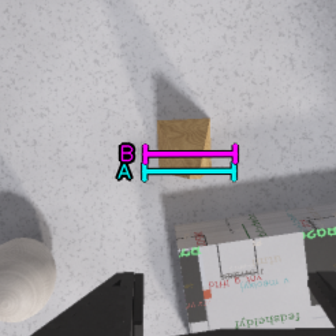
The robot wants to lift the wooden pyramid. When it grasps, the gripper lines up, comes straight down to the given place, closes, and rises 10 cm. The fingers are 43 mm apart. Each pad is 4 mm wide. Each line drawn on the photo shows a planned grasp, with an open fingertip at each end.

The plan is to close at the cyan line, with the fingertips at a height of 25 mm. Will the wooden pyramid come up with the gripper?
Yes
